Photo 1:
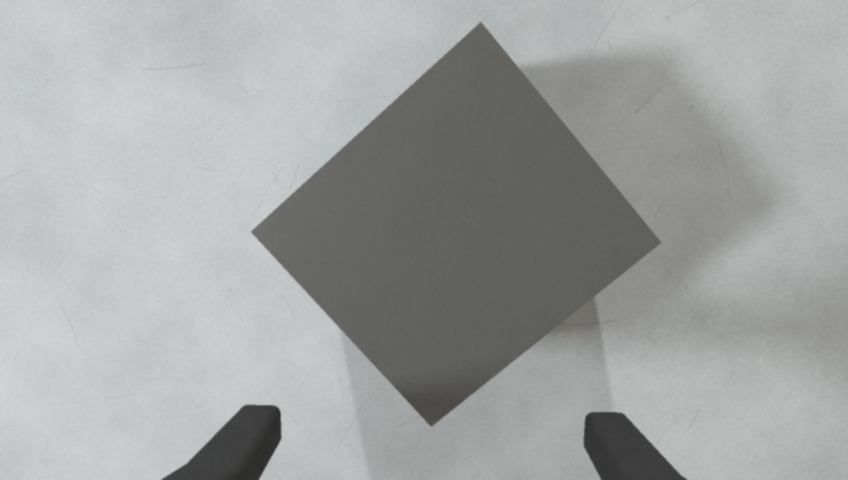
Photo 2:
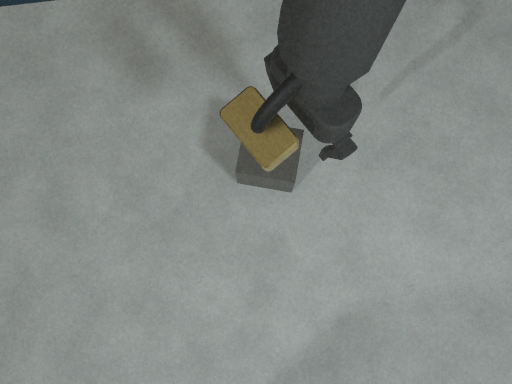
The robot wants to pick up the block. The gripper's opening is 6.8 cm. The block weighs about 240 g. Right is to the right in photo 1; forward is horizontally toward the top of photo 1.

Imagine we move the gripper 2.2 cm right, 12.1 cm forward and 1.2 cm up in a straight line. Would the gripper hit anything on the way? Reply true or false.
false
